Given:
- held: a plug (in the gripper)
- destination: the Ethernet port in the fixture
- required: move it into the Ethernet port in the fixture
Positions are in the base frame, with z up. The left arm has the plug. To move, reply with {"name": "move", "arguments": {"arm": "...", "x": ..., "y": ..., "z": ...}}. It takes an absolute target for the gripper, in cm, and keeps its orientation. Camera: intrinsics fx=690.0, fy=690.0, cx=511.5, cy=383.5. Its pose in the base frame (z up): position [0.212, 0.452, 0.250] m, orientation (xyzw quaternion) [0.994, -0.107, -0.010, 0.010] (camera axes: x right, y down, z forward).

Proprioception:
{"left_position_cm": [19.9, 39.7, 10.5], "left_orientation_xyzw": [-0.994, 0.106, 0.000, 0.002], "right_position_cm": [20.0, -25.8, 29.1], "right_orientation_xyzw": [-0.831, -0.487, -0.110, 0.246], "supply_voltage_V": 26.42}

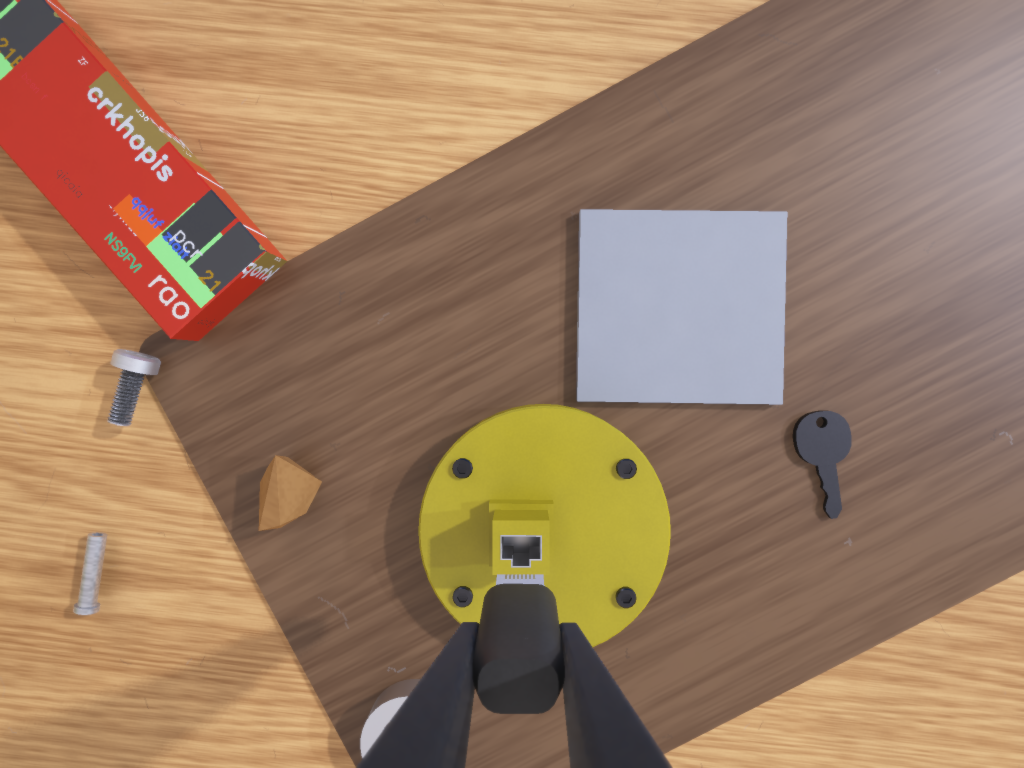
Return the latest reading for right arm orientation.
[-0.831, -0.487, -0.110, 0.246]
